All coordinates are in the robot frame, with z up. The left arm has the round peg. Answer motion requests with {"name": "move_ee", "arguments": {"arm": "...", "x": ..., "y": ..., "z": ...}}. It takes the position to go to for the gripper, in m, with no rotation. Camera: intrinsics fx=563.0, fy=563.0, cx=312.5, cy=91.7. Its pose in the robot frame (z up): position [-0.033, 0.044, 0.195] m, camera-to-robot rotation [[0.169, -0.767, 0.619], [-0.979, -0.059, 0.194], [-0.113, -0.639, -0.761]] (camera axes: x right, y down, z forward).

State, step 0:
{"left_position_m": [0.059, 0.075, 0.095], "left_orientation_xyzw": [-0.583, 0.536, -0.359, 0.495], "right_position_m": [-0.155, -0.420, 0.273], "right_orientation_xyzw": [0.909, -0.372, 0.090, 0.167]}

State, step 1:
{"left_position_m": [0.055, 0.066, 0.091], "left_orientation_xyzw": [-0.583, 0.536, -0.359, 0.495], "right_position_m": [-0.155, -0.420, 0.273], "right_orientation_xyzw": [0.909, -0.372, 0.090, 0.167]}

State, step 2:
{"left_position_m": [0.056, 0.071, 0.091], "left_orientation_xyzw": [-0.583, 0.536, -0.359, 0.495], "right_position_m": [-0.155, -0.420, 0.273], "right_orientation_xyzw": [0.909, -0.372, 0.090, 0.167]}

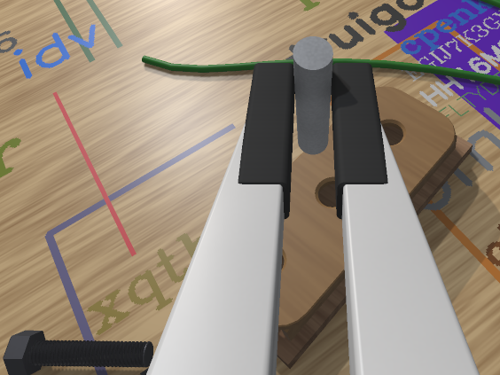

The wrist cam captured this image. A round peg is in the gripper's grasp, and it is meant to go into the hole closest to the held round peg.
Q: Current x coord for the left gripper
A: 0.056
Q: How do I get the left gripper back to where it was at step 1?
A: {"name": "move_ee", "arguments": {"arm": "left", "x": 0.055, "y": 0.066, "z": 0.091}}
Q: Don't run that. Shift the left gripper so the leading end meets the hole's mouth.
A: {"name": "move_ee", "arguments": {"arm": "left", "x": 0.063, "y": 0.070, "z": 0.049}}
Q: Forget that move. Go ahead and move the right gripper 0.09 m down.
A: {"name": "move_ee", "arguments": {"arm": "right", "x": -0.155, "y": -0.420, "z": 0.183}}
